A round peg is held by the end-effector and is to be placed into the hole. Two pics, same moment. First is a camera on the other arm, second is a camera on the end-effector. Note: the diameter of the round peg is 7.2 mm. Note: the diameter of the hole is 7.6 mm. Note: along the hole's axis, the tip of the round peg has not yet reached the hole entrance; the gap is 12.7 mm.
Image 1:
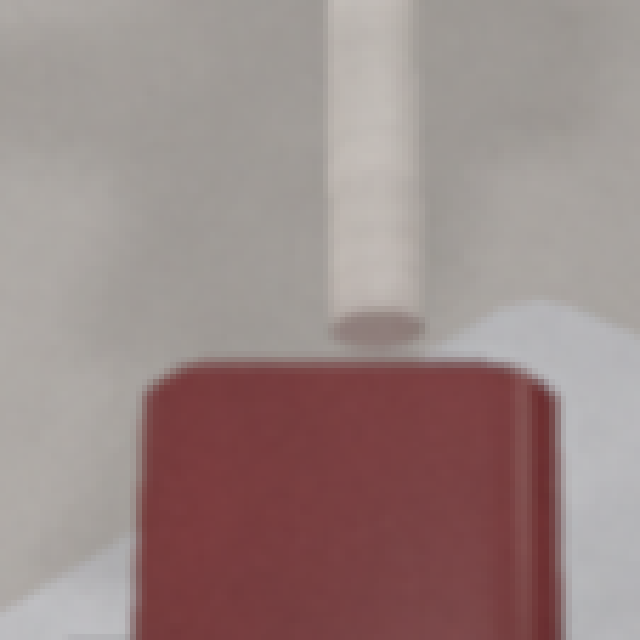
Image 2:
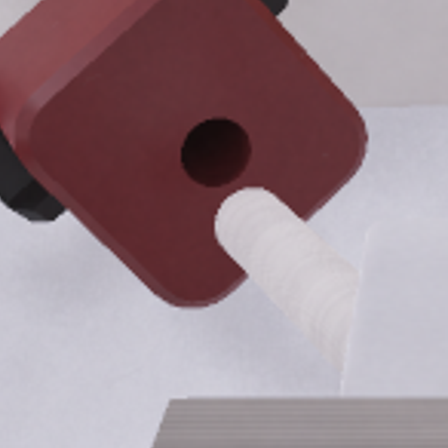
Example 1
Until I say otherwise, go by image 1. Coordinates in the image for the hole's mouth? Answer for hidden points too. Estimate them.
(345, 460)

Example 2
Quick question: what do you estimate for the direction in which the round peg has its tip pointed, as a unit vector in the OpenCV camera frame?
[0.00, 0.95, -0.32]

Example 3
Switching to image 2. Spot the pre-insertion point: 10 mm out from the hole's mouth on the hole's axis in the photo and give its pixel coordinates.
(241, 178)

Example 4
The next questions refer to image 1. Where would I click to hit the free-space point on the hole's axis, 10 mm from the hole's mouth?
(346, 342)

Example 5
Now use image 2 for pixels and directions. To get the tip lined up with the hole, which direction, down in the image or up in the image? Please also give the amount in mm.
Up, 3.8 mm

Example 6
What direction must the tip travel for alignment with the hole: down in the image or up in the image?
Up

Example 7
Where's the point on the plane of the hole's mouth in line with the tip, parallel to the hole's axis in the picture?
(217, 187)

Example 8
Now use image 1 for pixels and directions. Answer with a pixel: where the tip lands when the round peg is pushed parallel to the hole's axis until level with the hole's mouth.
(376, 477)

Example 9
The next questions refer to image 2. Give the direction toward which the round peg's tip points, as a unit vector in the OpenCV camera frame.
[-0.42, -0.21, 0.88]

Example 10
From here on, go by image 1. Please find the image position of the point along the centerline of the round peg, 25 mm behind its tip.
(373, 55)

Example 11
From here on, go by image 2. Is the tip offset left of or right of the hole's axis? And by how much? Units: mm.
0.0 mm

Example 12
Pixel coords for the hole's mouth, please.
(216, 152)

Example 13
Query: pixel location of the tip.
(250, 222)

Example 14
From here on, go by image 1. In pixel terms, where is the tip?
(377, 329)
